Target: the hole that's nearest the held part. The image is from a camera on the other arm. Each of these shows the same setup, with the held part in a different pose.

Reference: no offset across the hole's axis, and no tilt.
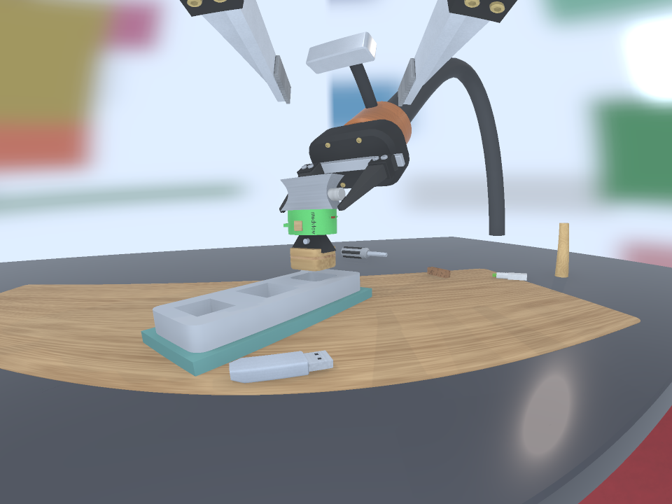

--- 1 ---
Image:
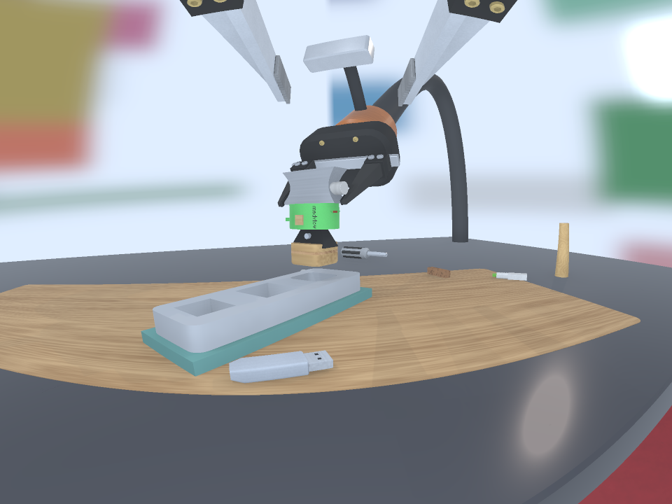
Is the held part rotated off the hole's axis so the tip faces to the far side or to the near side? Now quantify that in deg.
0 degrees
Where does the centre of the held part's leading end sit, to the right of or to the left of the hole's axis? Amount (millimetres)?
Right, 1 mm
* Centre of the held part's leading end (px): (314, 263)
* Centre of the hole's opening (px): (313, 276)
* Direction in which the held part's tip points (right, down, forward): [0.01, 0.99, 0.13]

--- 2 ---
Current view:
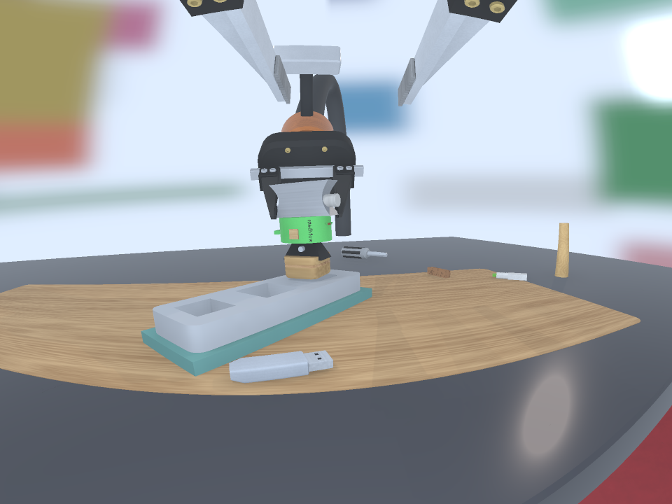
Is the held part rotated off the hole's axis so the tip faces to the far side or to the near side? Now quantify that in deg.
Far side, 2 degrees
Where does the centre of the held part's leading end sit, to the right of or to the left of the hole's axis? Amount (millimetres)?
Left, 4 mm
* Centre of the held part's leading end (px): (308, 274)
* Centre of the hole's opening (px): (313, 276)
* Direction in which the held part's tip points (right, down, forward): [0.05, 0.99, 0.16]

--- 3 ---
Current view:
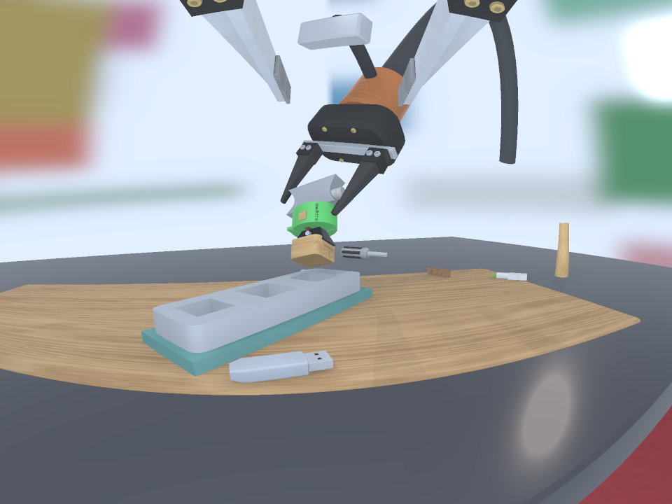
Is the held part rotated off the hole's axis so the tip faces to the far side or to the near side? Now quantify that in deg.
Near side, 28 degrees
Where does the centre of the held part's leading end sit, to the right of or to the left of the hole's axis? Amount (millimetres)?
Left, 1 mm
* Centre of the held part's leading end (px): (312, 261)
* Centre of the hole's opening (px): (313, 276)
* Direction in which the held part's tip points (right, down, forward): [-0.02, 0.93, -0.36]

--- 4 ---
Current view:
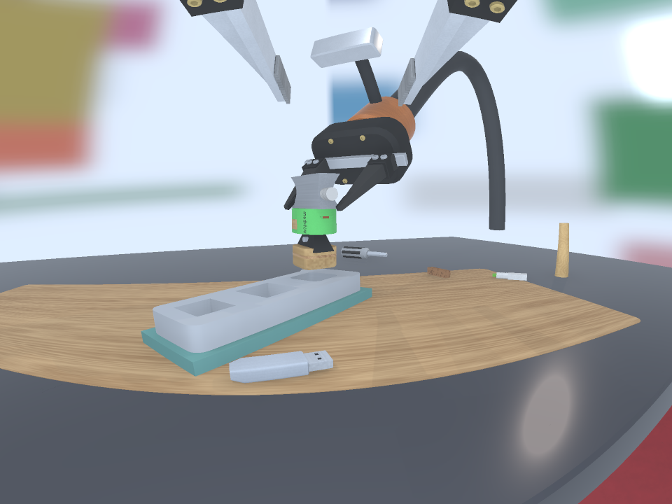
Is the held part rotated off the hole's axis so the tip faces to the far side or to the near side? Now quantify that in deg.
Far side, 3 degrees
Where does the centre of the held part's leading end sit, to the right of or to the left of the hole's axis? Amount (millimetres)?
Right, 1 mm
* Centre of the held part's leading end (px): (314, 265)
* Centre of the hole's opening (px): (313, 276)
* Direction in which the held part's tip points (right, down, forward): [0.00, 0.99, 0.17]
